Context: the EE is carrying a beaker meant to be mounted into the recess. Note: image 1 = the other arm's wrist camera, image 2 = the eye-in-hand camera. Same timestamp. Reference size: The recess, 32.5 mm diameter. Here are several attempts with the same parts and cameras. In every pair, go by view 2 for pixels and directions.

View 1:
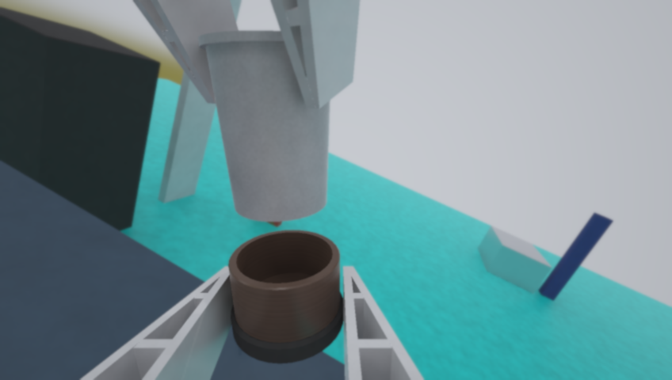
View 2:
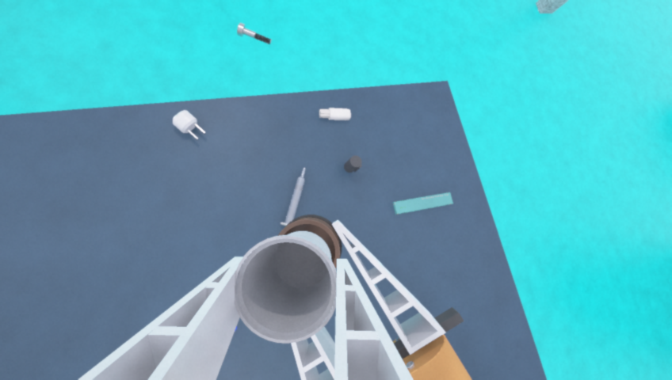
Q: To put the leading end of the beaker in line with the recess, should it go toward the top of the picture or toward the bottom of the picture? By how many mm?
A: Up, 0.2 mm

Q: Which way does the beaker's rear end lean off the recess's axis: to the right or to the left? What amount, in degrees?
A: 0 deg
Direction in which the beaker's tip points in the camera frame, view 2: [0.01, 0.03, 1.00]

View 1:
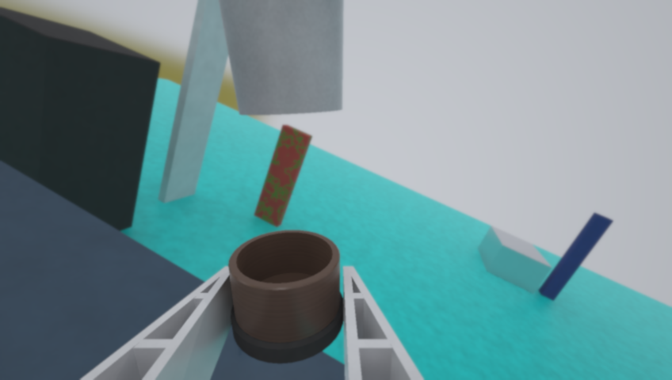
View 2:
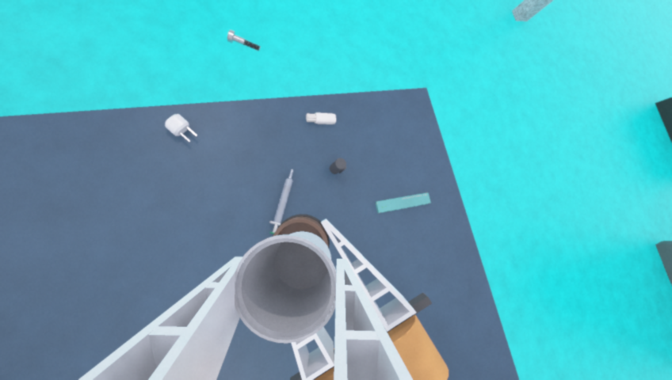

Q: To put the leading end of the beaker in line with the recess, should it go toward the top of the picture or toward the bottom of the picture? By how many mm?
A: Down, 0.9 mm

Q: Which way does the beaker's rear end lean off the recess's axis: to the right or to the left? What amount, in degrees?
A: Left, 3 deg
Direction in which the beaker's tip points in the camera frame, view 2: [0.01, 0.03, 1.00]

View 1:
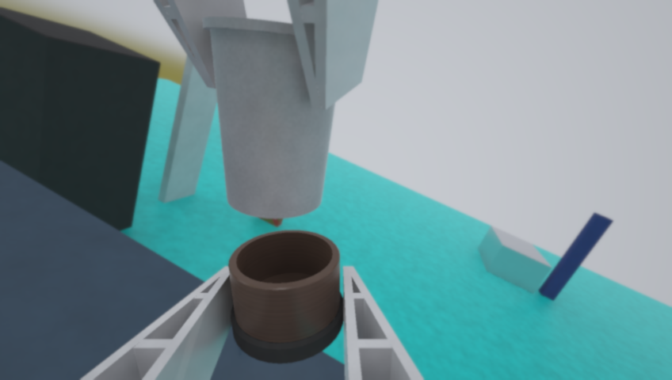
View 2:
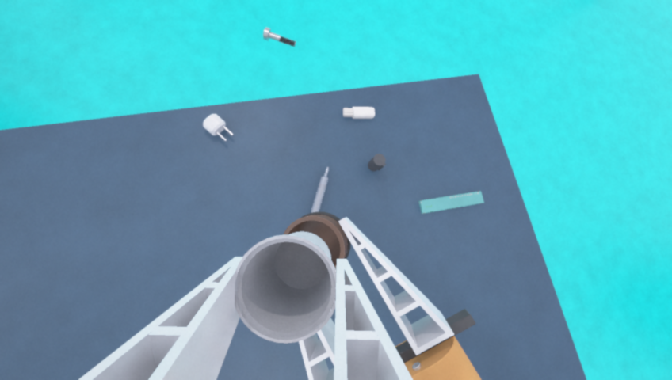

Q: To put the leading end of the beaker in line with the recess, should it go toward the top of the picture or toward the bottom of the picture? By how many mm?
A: Up, 2.3 mm

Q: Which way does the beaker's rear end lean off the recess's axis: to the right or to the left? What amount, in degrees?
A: Right, 7 deg
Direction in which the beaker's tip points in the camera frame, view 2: [0.01, 0.03, 1.00]

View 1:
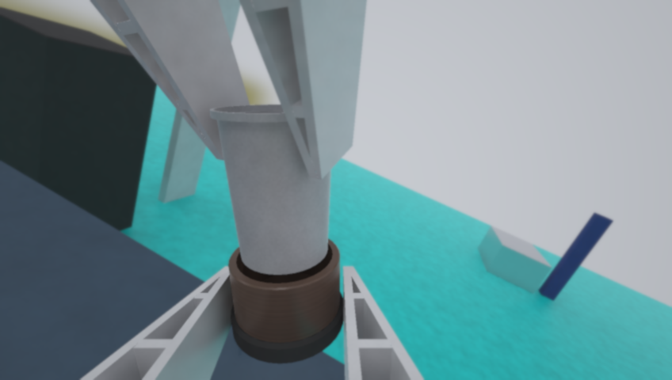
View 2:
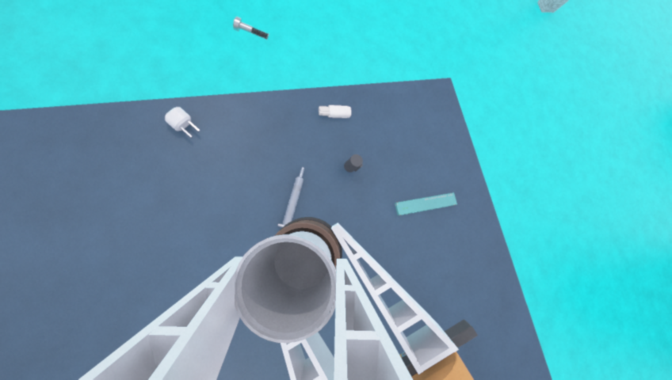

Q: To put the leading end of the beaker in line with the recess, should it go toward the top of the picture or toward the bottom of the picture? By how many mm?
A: 0.0 mm

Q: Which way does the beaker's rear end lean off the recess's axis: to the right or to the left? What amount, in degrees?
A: 0 deg
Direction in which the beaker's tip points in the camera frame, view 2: [0.01, 0.03, 1.00]
